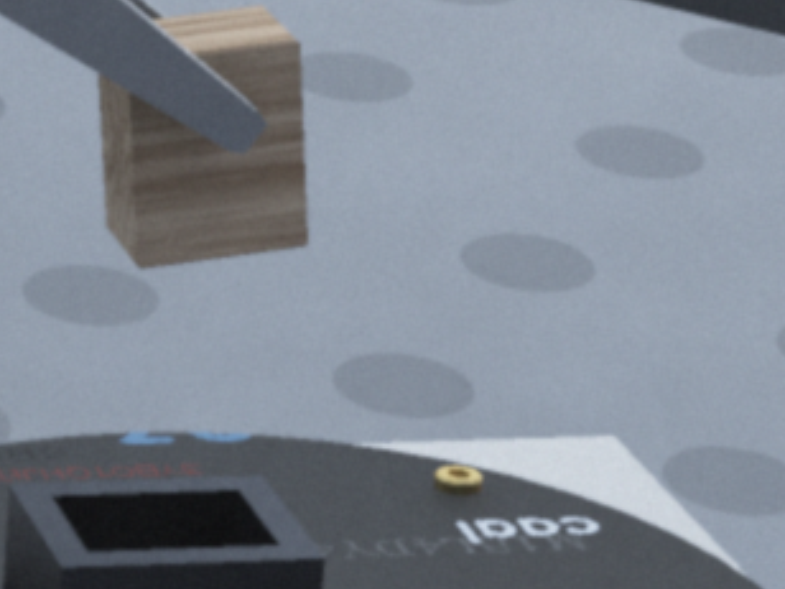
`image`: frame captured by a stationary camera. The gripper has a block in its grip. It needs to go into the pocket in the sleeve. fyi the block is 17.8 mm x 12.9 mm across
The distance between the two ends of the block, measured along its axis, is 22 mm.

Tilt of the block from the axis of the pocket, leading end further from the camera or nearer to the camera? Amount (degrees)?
Further, 2°
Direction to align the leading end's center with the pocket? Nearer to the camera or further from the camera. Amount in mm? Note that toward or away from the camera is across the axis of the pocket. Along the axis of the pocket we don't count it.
Nearer, 0.7 mm
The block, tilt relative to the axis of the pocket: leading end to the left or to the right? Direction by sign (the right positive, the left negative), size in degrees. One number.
6
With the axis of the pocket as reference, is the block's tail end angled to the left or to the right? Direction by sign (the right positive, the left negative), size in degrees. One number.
-6
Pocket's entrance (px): (164, 520)
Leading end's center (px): (206, 238)
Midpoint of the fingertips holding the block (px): (221, 101)
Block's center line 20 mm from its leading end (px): (197, 53)
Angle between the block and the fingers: 48°
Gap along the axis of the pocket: 31.1 mm
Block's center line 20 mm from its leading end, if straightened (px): (220, 52)
